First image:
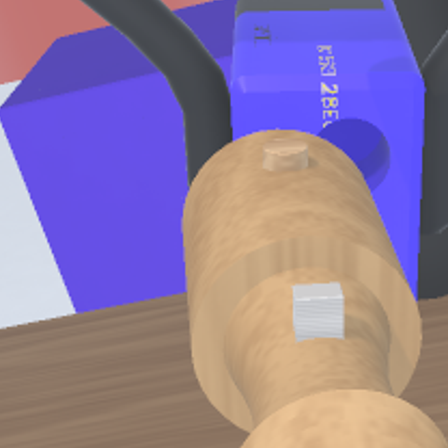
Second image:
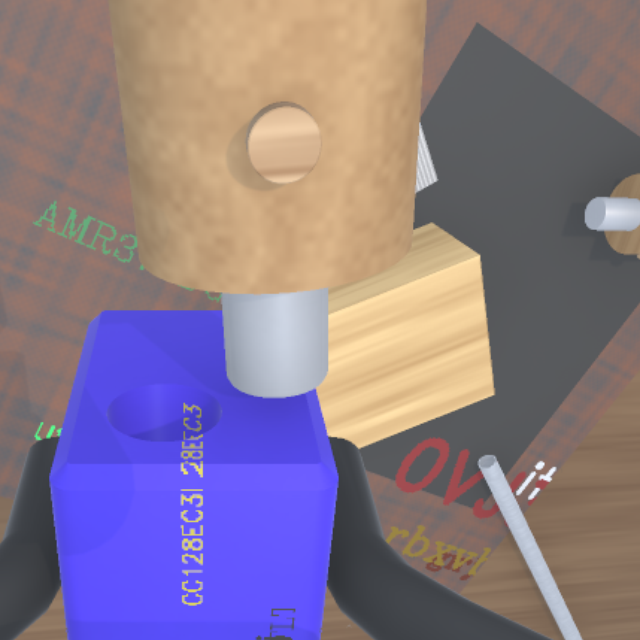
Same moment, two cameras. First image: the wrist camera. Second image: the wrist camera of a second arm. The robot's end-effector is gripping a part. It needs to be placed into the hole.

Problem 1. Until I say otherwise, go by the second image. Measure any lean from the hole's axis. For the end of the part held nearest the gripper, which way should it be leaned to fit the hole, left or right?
right
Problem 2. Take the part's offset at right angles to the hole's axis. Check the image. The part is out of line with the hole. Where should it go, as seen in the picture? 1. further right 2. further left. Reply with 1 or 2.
2
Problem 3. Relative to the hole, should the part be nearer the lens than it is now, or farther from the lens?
Nearer
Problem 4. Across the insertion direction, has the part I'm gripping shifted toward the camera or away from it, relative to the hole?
It has shifted away from the camera.
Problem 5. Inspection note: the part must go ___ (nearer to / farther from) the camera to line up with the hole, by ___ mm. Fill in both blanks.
Nearer to, 2.7 mm
